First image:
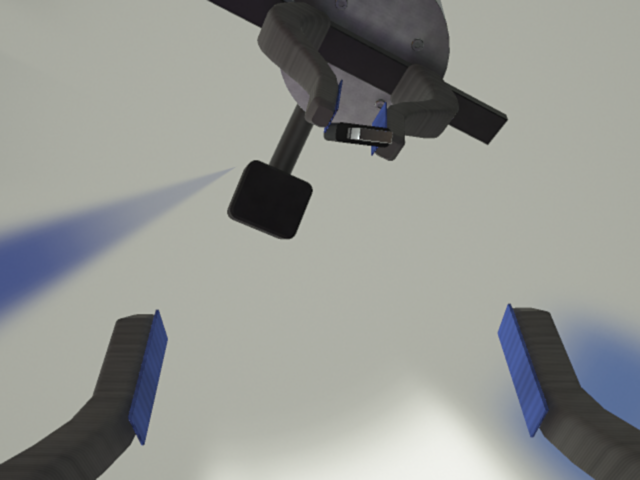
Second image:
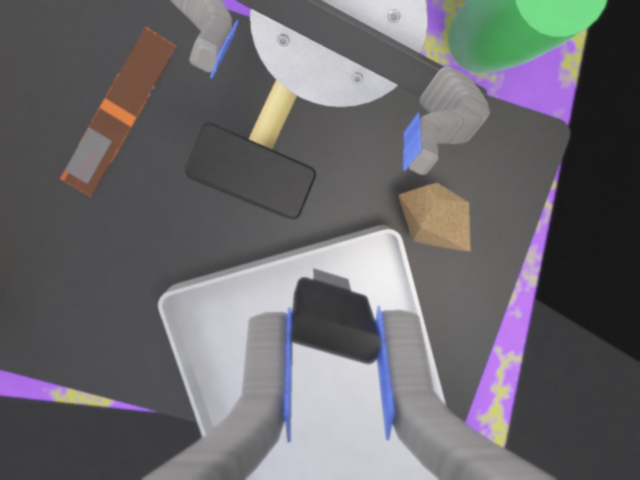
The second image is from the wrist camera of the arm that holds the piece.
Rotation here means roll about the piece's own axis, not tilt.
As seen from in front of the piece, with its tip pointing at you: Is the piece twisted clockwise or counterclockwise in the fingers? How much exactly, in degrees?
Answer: 18° counterclockwise

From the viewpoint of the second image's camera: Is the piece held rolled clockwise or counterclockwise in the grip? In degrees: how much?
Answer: 18° clockwise

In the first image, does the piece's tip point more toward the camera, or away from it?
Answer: toward

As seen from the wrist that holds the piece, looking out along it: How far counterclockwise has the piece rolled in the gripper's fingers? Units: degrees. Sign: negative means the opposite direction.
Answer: -18

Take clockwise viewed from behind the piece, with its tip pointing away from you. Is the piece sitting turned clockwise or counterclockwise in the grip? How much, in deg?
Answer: 18° clockwise
